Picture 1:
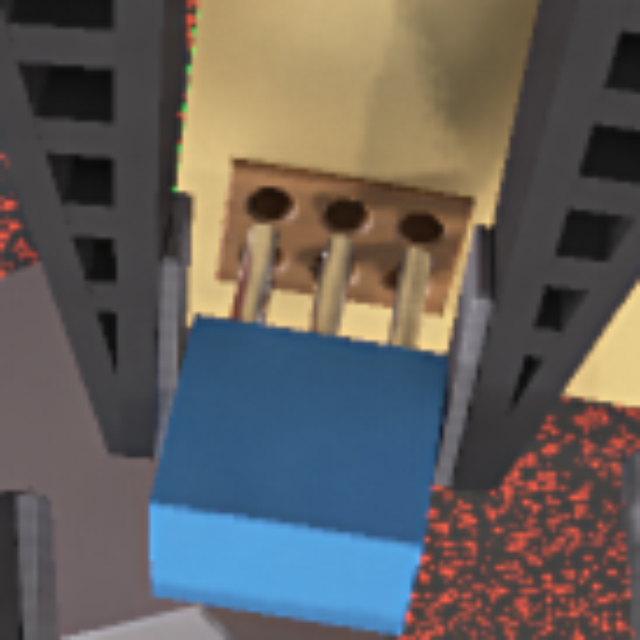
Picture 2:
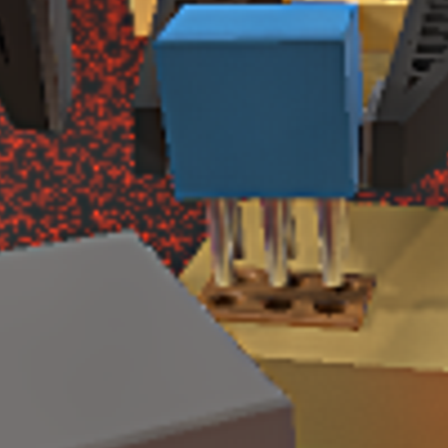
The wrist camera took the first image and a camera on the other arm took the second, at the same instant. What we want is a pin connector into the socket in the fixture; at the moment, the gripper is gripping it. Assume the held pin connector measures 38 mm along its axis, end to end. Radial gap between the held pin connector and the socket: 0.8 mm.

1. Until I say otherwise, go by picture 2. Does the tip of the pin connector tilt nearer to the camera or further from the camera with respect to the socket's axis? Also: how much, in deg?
4° further

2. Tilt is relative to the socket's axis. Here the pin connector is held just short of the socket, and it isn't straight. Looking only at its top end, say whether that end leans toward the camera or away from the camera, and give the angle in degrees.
Toward the camera, 4°

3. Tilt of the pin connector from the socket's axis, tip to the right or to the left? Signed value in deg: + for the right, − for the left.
4

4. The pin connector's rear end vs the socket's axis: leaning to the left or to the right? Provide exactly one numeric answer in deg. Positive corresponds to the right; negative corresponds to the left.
-4
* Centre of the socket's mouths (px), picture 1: [340, 245]
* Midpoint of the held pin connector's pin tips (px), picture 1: [336, 270]
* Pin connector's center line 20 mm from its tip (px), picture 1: [308, 421]
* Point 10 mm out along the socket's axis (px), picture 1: [332, 311]
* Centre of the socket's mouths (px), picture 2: [284, 291]
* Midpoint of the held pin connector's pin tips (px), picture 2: [283, 268]
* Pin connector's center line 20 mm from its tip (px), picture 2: [271, 143]
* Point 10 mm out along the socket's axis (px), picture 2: [282, 230]
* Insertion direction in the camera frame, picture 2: [-0.02, 0.90, 0.43]
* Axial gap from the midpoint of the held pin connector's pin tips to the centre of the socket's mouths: 4 mm
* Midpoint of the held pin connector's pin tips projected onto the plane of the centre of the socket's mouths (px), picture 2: [284, 292]
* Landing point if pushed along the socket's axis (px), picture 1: [340, 245]
